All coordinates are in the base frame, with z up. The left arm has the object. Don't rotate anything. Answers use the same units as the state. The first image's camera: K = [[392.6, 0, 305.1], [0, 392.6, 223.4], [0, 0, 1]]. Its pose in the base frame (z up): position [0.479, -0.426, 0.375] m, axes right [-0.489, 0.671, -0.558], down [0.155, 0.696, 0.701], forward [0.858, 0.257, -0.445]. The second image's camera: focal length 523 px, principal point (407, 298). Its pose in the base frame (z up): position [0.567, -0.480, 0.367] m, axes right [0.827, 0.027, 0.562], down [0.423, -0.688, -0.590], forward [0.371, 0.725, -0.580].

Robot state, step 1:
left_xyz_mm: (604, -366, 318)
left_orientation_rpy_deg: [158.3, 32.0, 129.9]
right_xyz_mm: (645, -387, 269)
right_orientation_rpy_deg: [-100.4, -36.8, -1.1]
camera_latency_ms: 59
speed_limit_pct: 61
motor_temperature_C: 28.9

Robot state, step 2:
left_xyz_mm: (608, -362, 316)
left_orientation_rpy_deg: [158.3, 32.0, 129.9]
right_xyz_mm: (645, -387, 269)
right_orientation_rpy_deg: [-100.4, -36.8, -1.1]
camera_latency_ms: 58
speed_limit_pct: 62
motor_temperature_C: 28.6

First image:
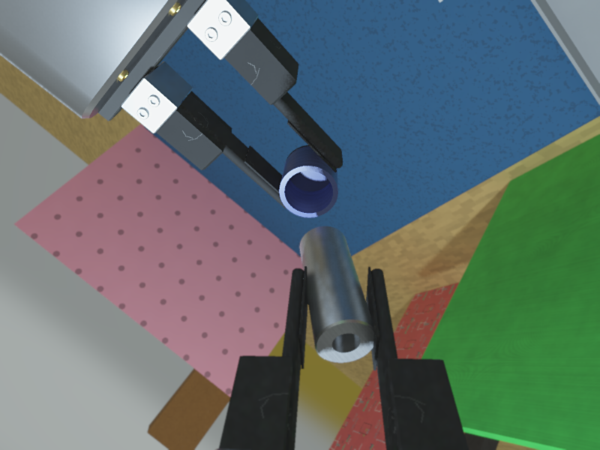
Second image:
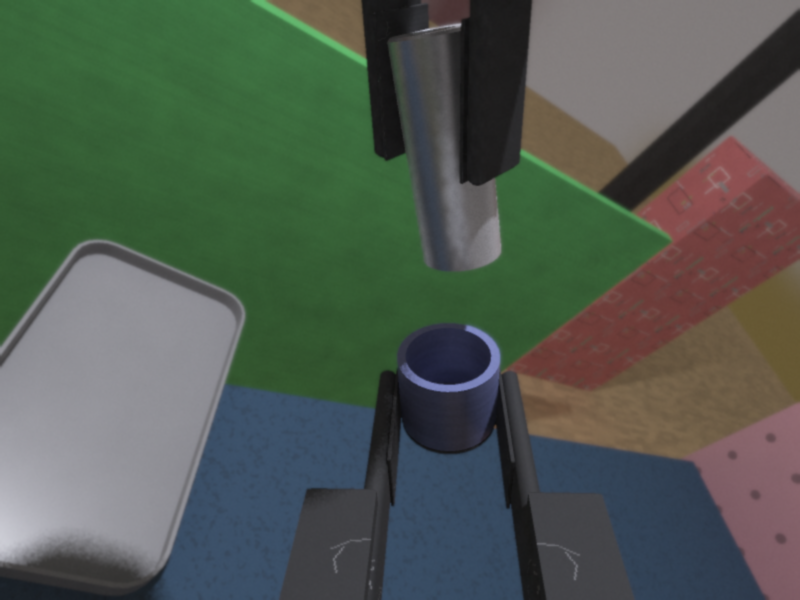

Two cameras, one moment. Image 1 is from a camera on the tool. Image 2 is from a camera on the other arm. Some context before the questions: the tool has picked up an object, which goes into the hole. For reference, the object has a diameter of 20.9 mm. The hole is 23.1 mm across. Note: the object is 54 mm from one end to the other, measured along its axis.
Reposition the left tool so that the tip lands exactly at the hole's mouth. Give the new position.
(617, -380, 298)
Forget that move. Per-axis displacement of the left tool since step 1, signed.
(4, 4, -2)
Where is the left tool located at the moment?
(608, -362, 316)
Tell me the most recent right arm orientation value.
[-100.4, -36.8, -1.1]
